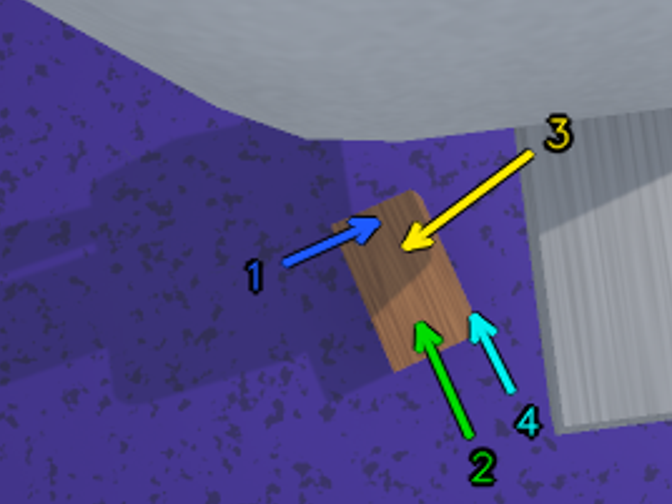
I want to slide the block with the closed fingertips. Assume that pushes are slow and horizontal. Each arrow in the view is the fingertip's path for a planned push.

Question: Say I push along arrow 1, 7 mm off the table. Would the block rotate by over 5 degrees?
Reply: Yes
